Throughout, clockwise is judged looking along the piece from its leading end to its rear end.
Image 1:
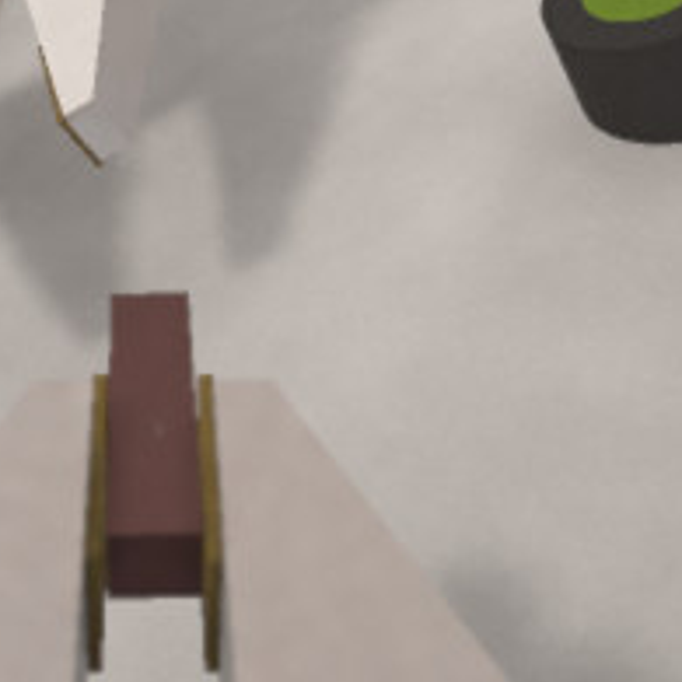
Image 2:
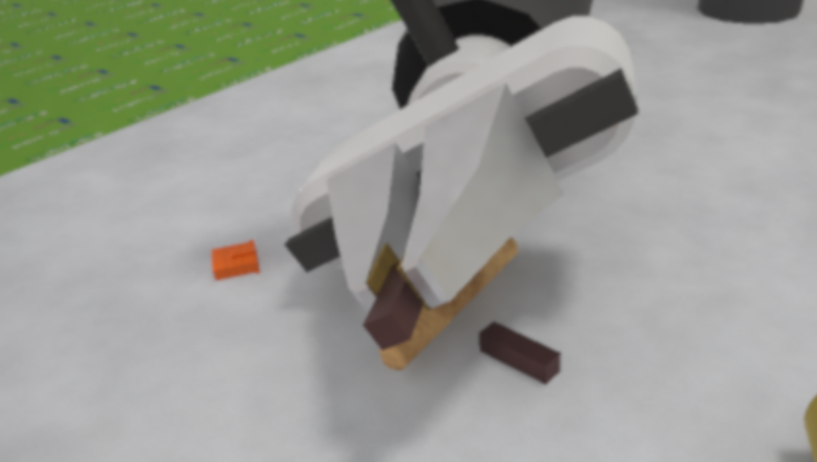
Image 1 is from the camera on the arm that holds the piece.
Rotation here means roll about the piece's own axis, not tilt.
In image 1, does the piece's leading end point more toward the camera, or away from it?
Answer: away
